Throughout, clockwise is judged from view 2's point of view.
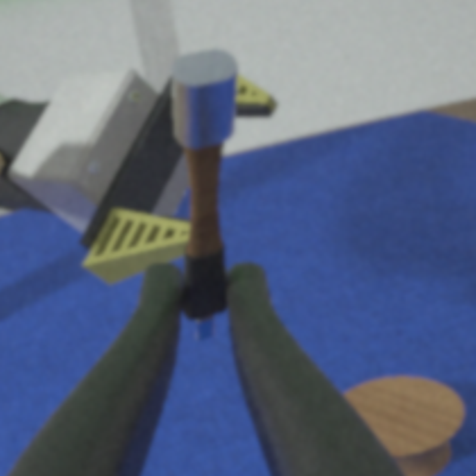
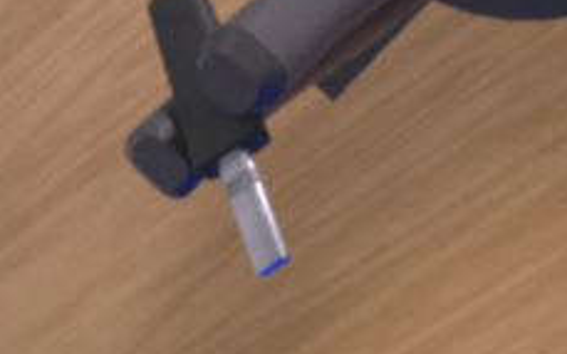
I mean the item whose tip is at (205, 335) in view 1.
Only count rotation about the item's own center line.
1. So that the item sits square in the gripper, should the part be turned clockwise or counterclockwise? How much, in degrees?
16 degrees counterclockwise

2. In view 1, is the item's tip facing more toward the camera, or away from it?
Away

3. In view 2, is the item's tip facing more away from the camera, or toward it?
Toward
